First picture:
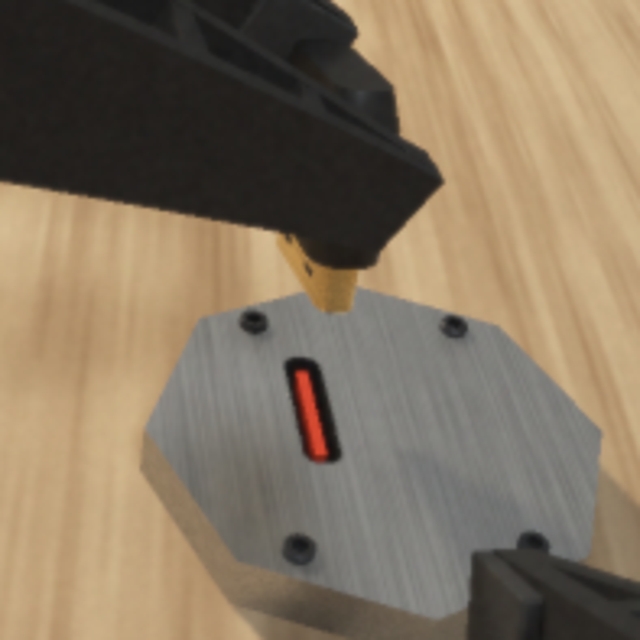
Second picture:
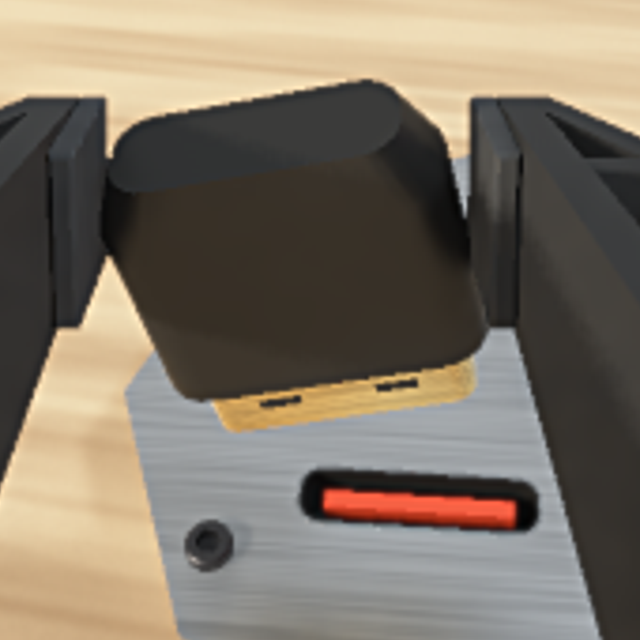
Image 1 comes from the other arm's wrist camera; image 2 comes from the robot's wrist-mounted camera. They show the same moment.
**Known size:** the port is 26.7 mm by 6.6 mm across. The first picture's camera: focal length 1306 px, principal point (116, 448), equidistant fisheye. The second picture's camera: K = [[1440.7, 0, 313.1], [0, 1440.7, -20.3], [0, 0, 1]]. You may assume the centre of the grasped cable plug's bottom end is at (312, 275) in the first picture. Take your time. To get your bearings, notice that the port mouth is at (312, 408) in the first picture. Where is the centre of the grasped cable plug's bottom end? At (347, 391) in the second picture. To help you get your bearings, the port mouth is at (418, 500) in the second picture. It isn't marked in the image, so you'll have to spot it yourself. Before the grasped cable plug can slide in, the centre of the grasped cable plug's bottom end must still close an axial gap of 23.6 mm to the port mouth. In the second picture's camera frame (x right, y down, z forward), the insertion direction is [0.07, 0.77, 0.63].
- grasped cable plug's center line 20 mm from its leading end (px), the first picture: (329, 162)
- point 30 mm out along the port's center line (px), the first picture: (341, 268)
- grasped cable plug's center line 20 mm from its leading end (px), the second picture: (299, 261)
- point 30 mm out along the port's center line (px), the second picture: (412, 335)
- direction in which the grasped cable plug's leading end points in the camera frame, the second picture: [0.24, 0.77, 0.59]
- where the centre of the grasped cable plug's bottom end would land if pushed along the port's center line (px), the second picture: (358, 517)
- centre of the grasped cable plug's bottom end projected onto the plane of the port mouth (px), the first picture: (292, 382)
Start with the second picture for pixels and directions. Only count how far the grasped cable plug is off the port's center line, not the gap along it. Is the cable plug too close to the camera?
Yes.
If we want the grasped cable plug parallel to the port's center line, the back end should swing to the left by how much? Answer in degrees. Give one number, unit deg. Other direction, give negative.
-10
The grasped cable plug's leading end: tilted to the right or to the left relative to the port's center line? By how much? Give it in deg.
10 degrees right
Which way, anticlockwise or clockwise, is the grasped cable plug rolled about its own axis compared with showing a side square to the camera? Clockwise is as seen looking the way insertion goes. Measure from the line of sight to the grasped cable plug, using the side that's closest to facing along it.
clockwise
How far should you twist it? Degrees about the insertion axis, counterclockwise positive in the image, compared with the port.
-6
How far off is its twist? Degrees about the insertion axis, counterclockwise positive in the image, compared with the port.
+6
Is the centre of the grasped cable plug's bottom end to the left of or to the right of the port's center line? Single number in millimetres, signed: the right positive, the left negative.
-6.9
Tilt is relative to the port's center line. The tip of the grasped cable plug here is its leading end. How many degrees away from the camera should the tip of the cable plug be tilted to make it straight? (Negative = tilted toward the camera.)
2°
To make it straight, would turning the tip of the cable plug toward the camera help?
No
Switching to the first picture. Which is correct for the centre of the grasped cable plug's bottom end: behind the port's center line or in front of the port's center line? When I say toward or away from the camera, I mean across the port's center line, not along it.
behind
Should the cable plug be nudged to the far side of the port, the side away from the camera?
No
